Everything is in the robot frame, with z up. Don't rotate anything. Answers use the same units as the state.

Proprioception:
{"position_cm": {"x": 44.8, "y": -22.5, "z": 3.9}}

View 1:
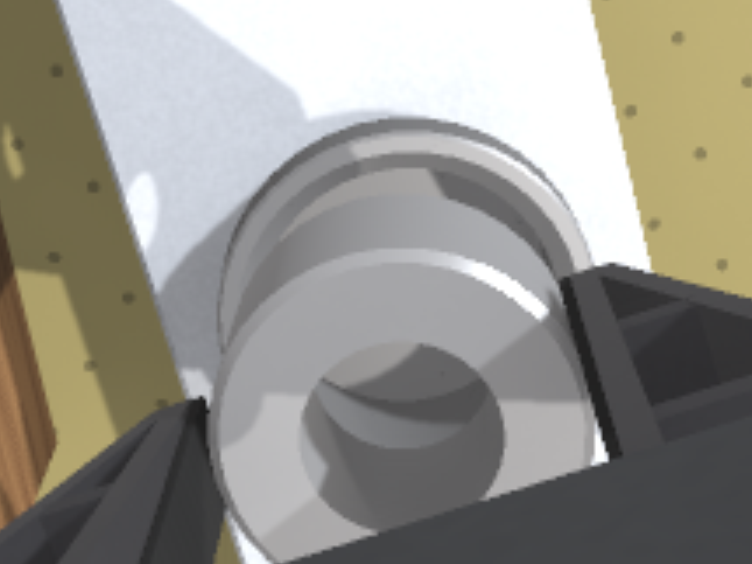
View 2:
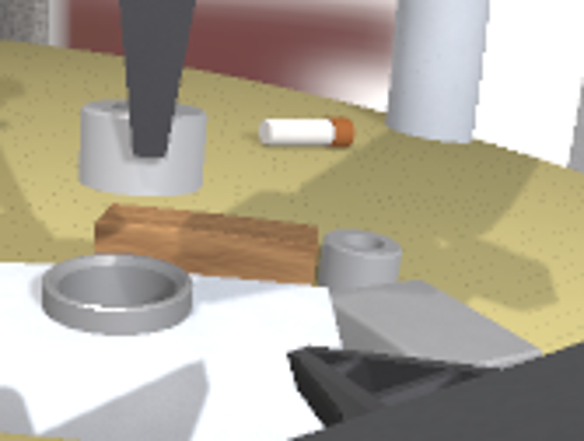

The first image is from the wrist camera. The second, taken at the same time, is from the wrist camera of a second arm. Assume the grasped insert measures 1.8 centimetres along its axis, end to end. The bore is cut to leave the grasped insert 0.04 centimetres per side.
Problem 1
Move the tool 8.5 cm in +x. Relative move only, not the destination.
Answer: {"x": 8.5, "y": 0.0, "z": 0.0}
